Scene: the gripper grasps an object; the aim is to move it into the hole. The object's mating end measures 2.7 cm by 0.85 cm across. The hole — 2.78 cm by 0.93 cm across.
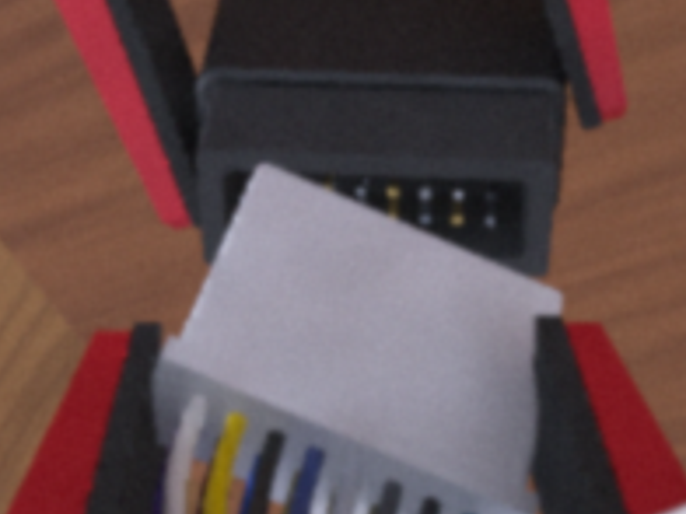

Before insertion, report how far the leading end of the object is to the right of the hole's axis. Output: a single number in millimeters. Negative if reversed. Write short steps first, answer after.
Leading end at (396, 259), hole at (375, 215)
Gap along the axis ≈ 13.2 mm
Pushed straight in, it lands at (402, 161)
Its miss has a component of 23.2 px to the right
Scale that way ≈ 11.09 px/mm
Offset = 23.2 / 11.09 = 2.1 mm
Answer: 2.1
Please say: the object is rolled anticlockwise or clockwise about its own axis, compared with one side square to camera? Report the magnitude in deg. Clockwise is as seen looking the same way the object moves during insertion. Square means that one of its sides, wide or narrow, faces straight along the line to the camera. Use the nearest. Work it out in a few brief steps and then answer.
Across its leading end, its midline runs from (246, 193) to (546, 324)
Square to the camera, that would run from (241, 208) to (553, 310)
So it's rolled about 8° clockwise
Answer: Clockwise, 8°
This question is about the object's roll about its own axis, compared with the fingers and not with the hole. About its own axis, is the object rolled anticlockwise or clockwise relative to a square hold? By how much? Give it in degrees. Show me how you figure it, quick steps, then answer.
Across its leading end, its midline runs from (246, 193) to (546, 324)
Square in the fingers, that would run from (239, 233) to (559, 286)
So it's rolled about 20° clockwise
Answer: Clockwise, 20°
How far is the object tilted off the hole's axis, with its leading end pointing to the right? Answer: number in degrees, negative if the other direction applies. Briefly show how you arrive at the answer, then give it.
Leading end at (396, 259)
20 mm back along its center line: (337, 445)
If it were straight, that would be at (385, 443)
The difference has a component of 48.1 px to the left
At about 13.84 px/mm, that's 48.1 / 13.84 = 3.5 mm
Its back end leans asin(3.5 / 20) = 10° that way, so its leading end points to the right
Answer: 10
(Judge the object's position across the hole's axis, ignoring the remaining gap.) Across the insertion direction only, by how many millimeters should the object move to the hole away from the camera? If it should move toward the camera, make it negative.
+6.4 mm
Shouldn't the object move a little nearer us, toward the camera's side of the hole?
No
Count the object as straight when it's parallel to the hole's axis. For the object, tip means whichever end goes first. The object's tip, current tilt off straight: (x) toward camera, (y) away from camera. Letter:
x
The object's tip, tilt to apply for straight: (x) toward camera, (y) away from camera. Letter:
y
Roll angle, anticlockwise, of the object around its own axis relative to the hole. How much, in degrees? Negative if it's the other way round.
-20
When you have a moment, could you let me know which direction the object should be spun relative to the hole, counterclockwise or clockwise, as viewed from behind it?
Counterclockwise
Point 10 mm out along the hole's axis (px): (369, 289)
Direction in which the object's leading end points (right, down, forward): [0.22, -0.56, 0.80]
